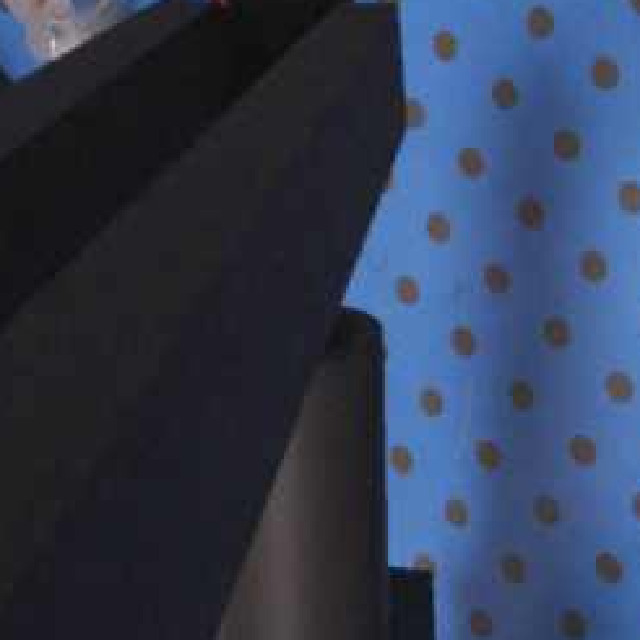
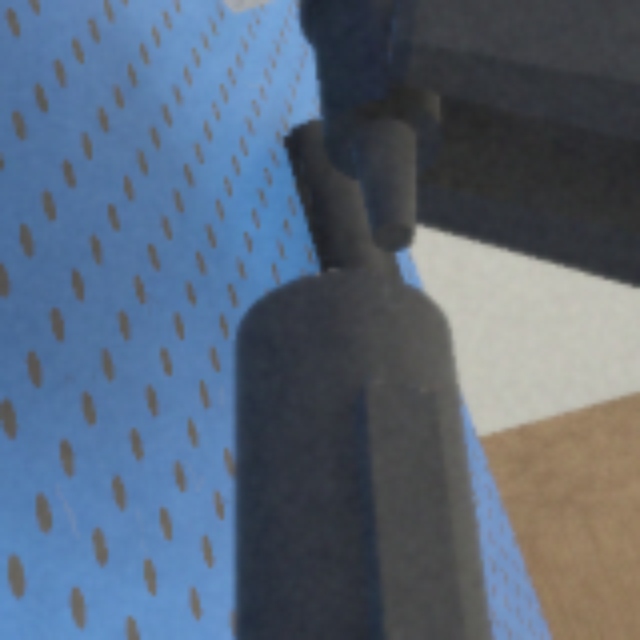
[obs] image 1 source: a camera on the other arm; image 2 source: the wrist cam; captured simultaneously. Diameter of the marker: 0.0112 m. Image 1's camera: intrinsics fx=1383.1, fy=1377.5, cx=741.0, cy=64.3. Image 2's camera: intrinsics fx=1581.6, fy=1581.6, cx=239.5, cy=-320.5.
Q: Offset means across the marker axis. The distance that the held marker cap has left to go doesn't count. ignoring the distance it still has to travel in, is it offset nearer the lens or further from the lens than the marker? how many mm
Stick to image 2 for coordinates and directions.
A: nearer the lens, 2.6 mm
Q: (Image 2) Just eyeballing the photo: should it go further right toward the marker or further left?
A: It should go further right.
